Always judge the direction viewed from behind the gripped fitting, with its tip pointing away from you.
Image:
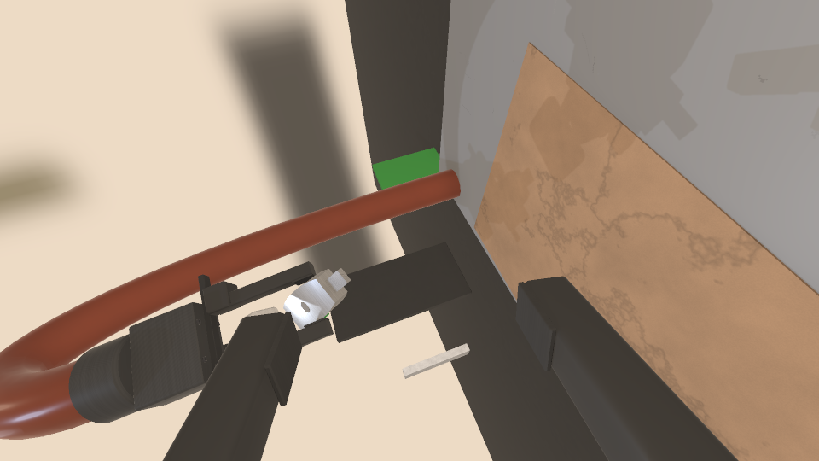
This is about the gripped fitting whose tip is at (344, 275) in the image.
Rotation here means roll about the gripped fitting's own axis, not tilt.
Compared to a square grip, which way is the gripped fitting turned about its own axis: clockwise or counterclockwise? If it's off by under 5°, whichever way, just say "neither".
clockwise
